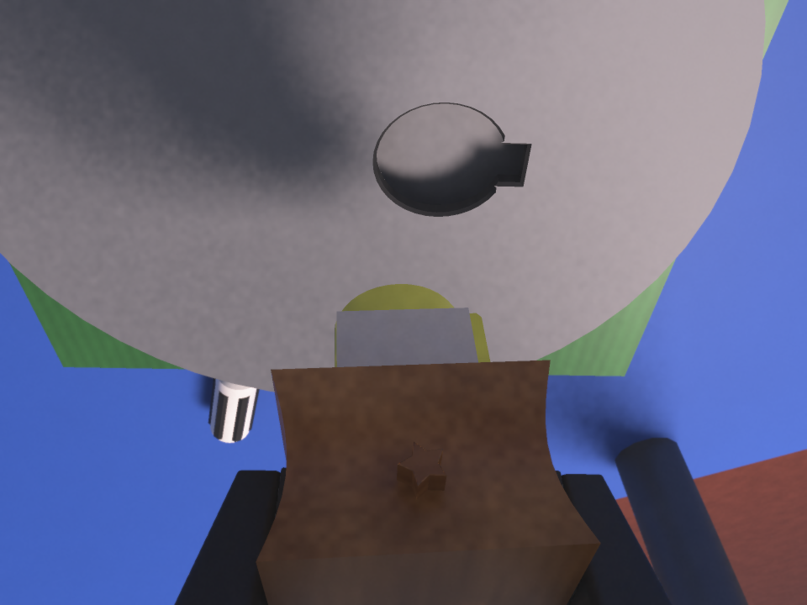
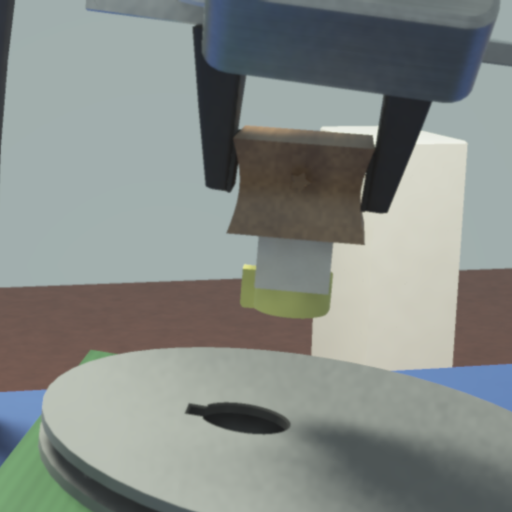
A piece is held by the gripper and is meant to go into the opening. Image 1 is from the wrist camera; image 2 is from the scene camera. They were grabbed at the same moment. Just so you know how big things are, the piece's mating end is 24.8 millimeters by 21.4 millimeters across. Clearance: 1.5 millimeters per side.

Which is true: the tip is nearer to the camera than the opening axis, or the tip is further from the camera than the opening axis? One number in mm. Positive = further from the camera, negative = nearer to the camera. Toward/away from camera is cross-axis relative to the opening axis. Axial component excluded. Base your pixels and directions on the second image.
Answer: 12.7
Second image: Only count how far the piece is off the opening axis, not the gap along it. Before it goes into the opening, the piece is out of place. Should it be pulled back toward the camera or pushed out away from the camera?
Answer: Pulled back
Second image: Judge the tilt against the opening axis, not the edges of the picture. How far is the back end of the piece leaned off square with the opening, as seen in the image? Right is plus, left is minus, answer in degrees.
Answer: -4°
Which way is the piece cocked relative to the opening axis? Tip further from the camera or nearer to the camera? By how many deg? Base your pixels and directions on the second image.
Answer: 0°
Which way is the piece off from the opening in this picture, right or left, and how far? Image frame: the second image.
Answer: Right, 8.2 mm
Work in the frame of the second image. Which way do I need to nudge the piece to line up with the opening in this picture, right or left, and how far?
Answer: Left, 8.2 mm
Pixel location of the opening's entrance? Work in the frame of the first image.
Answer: (441, 163)
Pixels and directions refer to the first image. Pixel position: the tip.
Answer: (397, 325)
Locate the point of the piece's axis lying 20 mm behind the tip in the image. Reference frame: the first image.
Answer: (405, 424)
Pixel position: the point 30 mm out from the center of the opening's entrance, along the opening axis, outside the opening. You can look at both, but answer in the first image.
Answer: (449, 276)
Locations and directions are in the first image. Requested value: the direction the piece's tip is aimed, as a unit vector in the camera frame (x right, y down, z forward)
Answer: [-0.07, -0.72, 0.69]
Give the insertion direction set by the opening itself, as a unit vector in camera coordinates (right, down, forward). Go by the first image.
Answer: [-0.01, -0.72, 0.69]
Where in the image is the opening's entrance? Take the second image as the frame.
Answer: (244, 417)
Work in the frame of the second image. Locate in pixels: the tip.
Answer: (291, 309)
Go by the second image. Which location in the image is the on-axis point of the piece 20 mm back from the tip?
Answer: (297, 238)
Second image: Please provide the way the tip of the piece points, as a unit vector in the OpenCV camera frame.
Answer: [-0.06, 0.96, 0.26]
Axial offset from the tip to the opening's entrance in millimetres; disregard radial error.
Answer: 29.3 mm
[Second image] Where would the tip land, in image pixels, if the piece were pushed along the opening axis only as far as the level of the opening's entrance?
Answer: (275, 408)
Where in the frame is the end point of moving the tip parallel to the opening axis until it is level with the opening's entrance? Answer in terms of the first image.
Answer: (397, 216)
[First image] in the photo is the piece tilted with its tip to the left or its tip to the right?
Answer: left
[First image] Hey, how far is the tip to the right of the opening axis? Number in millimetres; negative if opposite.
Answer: -8.9
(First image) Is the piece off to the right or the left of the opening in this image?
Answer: The left
